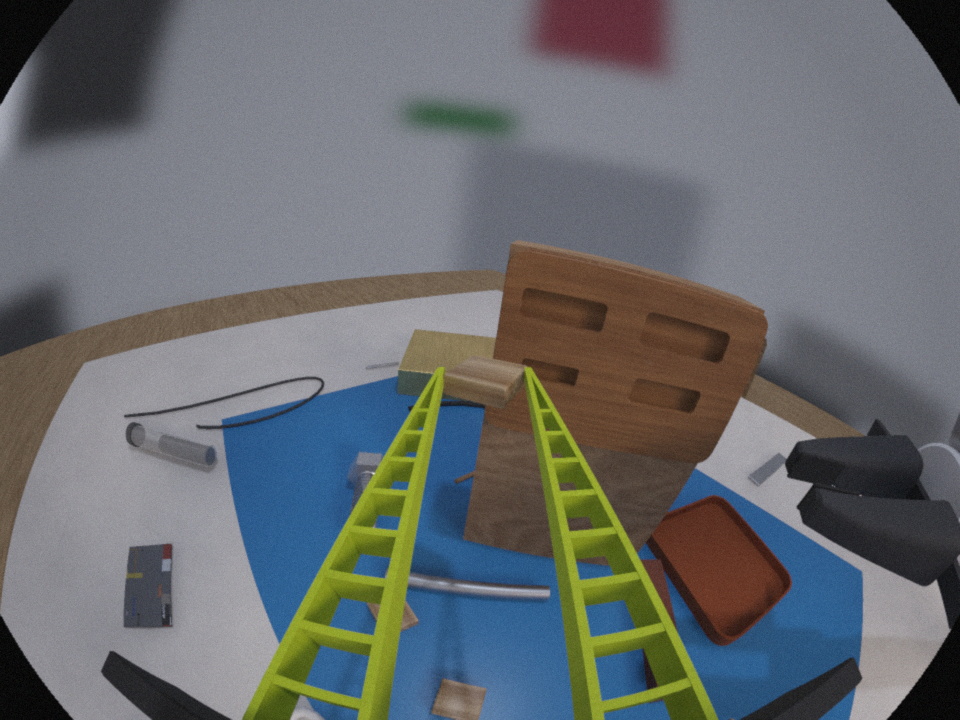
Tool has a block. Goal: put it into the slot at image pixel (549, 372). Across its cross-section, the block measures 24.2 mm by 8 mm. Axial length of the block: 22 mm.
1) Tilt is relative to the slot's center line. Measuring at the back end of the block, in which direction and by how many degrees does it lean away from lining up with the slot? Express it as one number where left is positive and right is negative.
+15°
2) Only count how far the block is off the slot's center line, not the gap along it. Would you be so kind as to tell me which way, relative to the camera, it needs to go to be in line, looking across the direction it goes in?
Away from the camera
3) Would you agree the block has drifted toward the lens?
Yes
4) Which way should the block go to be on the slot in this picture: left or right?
right
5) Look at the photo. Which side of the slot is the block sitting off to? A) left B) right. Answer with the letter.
A
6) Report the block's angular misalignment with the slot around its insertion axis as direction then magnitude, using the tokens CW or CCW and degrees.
CCW 7
